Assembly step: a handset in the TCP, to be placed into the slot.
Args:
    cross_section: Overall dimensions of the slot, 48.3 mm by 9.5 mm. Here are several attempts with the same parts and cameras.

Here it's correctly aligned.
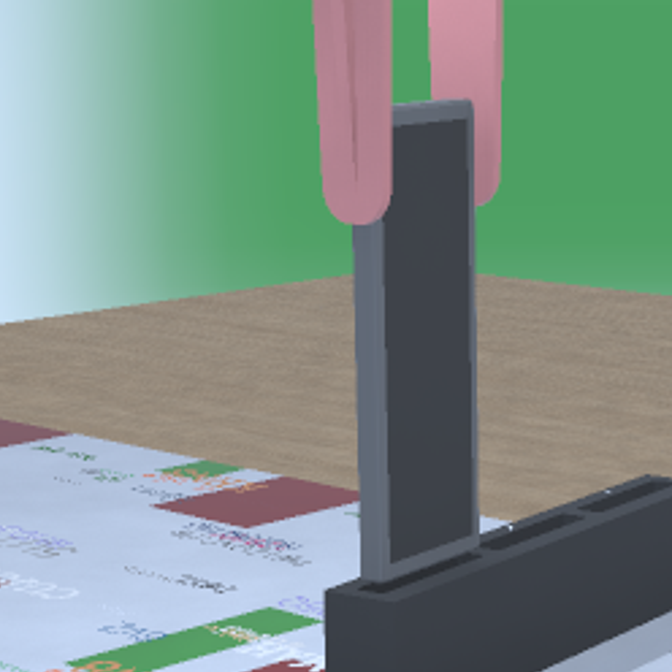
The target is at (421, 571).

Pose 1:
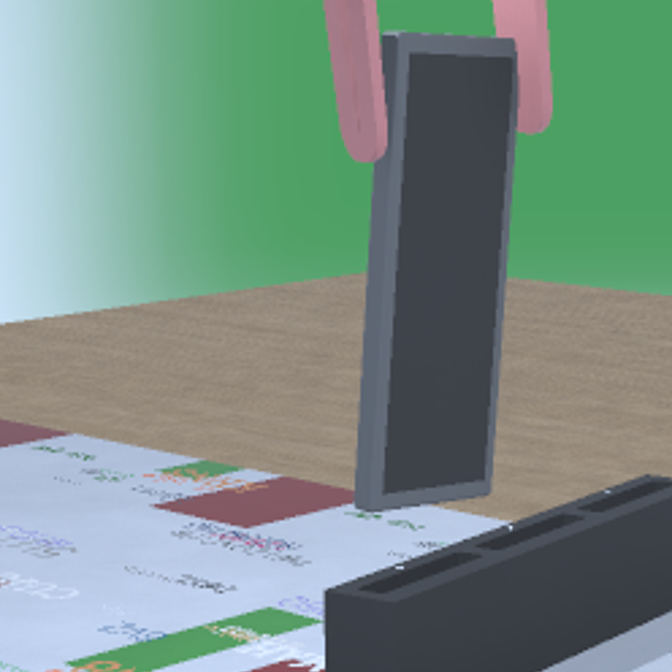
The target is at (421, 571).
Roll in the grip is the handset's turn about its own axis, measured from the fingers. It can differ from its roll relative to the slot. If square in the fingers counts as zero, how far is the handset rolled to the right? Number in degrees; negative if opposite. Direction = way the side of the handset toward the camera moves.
14
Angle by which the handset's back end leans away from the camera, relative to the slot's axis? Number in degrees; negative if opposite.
1

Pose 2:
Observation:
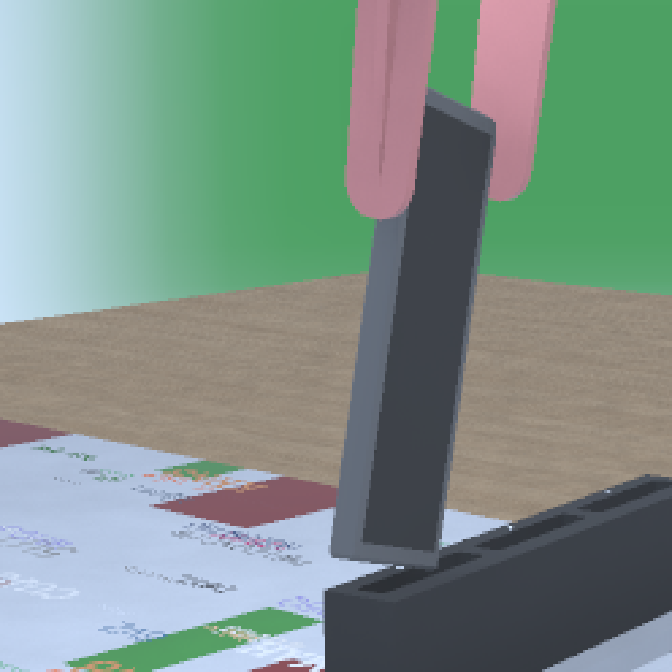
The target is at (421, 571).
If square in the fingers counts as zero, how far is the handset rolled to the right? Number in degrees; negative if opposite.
6
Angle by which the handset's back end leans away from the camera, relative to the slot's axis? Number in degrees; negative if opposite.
14

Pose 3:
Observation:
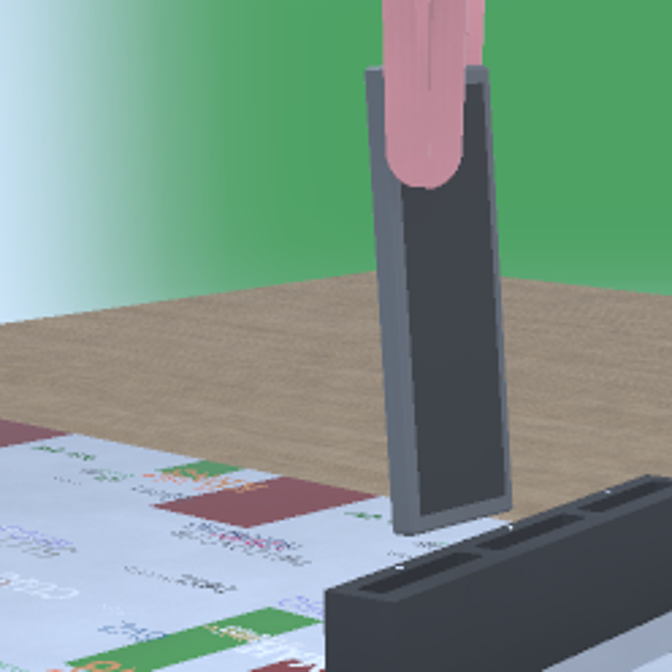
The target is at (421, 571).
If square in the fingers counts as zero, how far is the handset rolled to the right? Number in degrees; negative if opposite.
-31
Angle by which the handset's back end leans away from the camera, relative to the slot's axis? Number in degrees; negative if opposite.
5

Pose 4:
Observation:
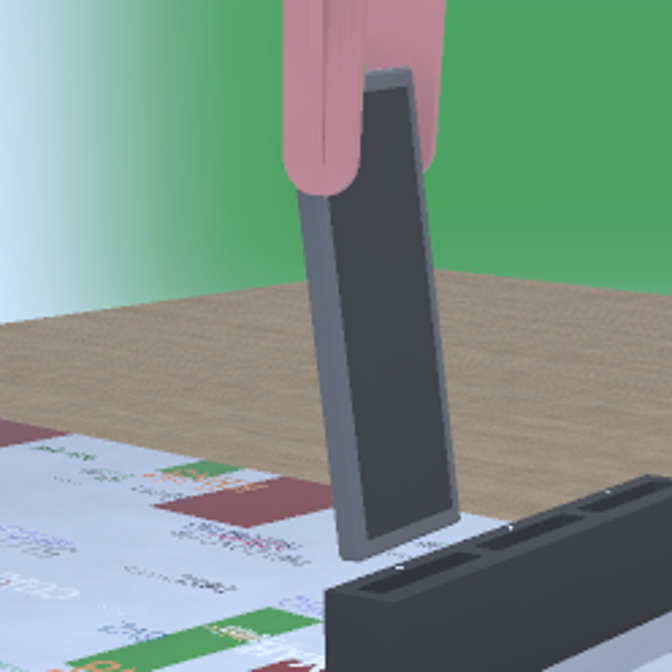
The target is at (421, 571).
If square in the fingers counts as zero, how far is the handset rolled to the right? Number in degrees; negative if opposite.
-13
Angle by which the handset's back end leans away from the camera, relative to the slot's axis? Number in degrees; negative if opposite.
1

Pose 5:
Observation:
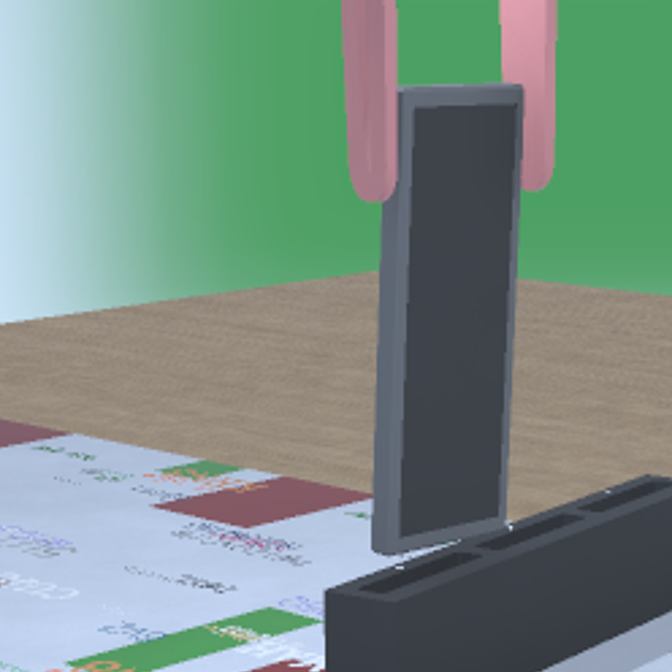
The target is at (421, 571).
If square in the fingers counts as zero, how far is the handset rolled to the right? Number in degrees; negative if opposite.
13
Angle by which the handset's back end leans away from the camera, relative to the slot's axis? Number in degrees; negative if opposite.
-1

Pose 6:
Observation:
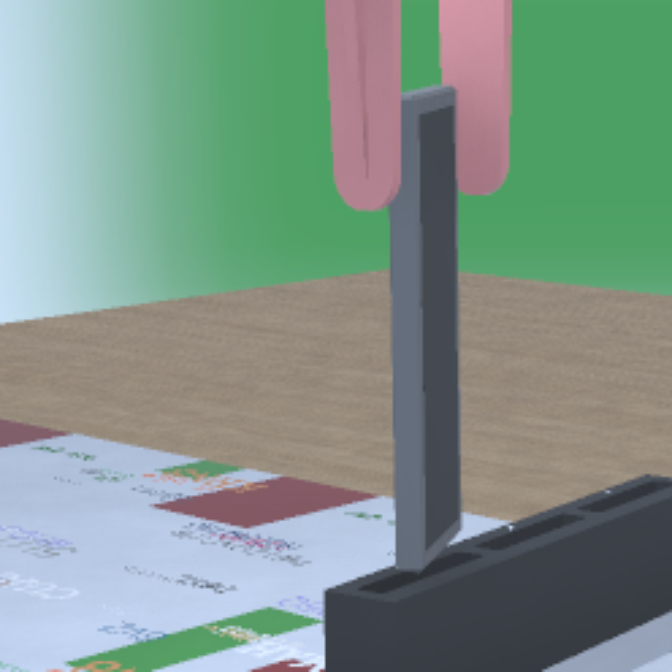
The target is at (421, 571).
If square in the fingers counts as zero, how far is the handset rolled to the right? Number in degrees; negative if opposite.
24
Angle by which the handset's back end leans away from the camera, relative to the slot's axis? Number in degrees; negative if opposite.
0

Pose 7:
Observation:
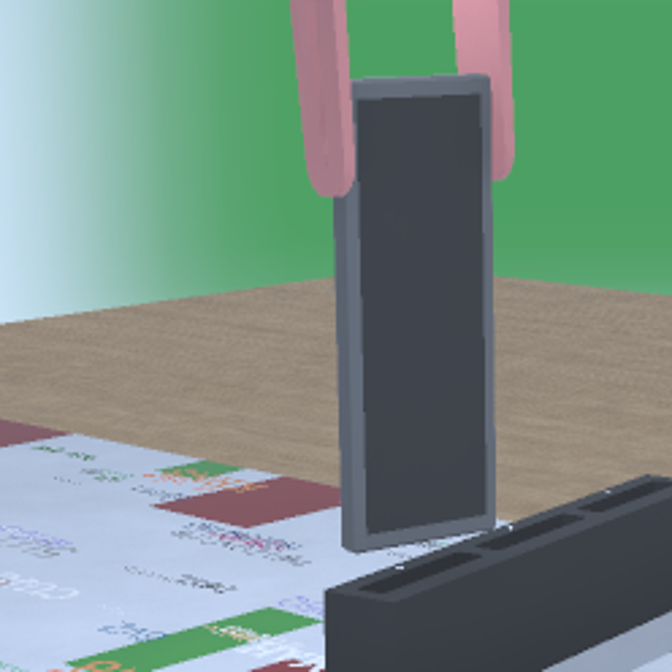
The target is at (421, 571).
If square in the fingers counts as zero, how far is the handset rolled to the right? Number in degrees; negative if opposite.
0
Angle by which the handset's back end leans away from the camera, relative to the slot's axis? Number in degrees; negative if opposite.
0
